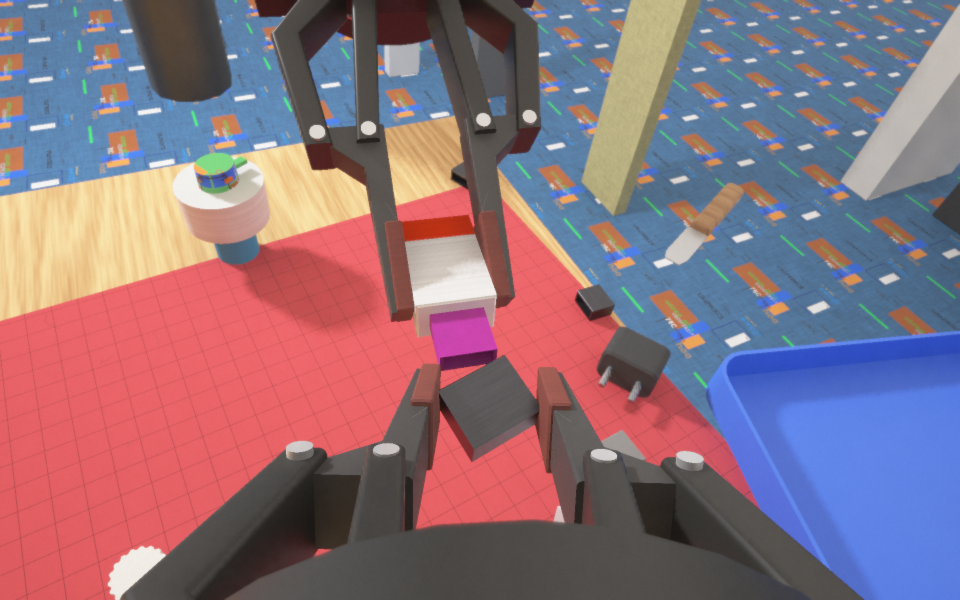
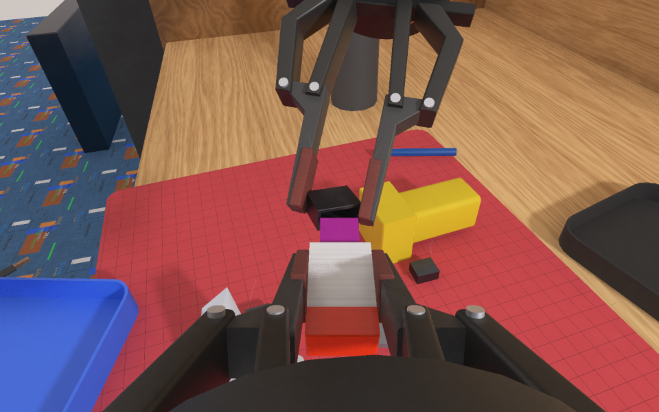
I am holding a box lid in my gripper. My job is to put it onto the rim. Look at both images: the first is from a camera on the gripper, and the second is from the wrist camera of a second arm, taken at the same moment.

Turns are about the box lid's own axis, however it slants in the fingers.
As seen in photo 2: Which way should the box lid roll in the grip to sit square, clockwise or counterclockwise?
clockwise
